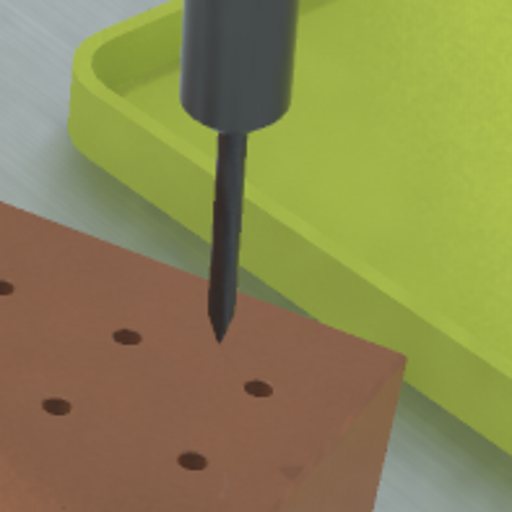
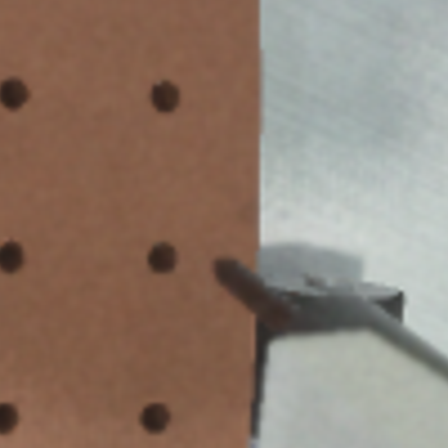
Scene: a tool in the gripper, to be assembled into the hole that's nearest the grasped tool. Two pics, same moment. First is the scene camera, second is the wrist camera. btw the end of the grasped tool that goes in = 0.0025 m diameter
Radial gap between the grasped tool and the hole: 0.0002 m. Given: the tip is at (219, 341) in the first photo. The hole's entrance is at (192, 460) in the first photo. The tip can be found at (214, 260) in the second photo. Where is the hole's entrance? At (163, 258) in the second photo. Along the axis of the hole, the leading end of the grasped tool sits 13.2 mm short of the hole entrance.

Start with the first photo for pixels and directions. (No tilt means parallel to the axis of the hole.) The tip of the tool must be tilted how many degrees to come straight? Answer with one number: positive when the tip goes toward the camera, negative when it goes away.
+10°
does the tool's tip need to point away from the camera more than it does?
no
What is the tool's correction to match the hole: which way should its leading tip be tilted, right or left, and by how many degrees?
Left, 4 degrees
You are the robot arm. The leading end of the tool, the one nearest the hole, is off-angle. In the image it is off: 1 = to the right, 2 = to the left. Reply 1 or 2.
1
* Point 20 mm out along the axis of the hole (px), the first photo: (223, 277)
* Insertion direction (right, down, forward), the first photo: [-0.09, 0.76, 0.64]
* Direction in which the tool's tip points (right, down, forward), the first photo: [0.01, 0.65, 0.76]
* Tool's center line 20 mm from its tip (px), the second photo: (296, 328)
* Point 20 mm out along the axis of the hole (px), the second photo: (236, 270)
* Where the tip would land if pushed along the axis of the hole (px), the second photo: (167, 253)
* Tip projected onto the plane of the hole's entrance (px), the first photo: (199, 459)
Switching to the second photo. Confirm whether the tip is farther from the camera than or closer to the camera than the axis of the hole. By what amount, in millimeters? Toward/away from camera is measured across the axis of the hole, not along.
0 mm
